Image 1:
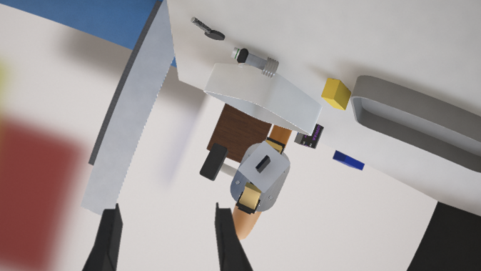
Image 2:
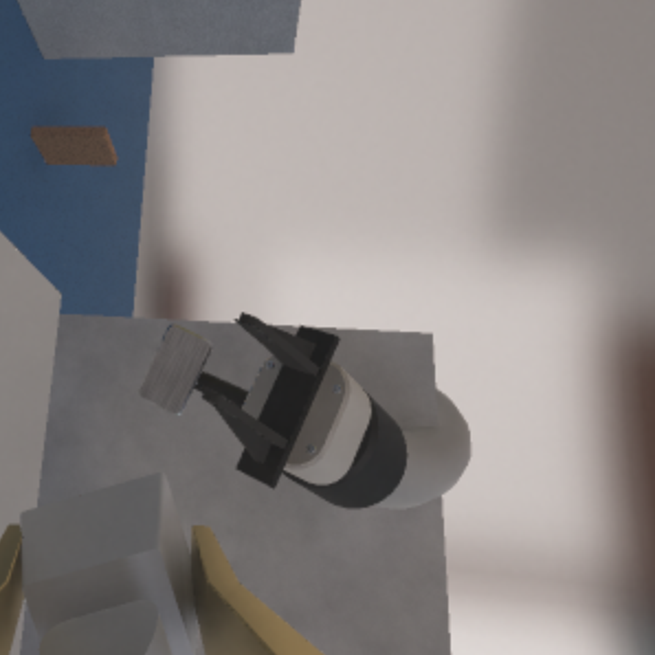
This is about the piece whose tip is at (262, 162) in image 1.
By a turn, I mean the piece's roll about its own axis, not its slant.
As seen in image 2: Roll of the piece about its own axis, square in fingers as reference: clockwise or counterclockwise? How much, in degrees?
18° counterclockwise
